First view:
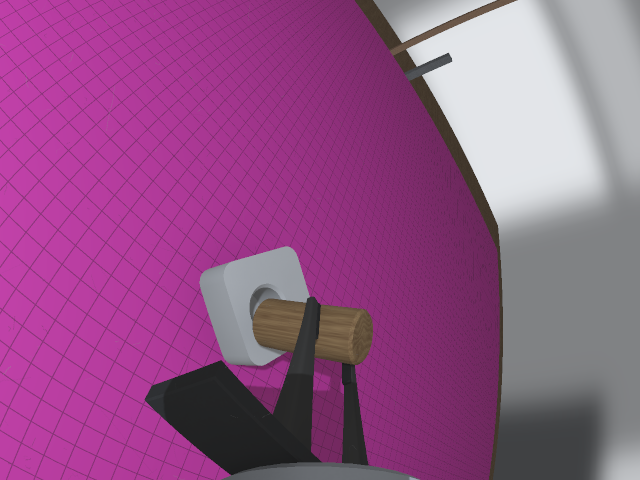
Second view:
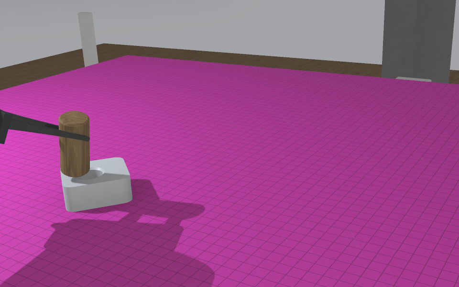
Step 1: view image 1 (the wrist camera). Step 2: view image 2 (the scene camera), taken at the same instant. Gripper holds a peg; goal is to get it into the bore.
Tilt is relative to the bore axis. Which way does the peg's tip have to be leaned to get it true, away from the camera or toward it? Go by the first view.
Away
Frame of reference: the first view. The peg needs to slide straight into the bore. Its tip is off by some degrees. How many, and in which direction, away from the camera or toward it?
9 degrees, toward the camera.
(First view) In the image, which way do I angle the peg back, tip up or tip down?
Tip down
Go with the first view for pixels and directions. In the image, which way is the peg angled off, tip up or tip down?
Tip up
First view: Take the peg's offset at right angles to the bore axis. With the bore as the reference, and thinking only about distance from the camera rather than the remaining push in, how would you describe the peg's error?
Closer to the camera than the target
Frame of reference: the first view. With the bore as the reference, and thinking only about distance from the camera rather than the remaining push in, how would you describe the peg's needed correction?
Further from the camera
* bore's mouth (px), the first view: [269, 309]
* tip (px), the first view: [266, 322]
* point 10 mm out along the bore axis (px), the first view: [281, 308]
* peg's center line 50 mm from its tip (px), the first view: [344, 334]
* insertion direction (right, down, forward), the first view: [-0.76, 0.23, 0.60]
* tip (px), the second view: [75, 169]
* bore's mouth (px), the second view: [88, 173]
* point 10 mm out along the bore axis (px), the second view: [87, 164]
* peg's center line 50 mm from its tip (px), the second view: [74, 127]
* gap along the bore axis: 7.7 mm
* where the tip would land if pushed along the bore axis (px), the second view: [76, 176]
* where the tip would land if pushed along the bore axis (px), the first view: [258, 323]
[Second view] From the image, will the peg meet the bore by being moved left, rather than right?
No
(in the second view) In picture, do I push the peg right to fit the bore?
Yes
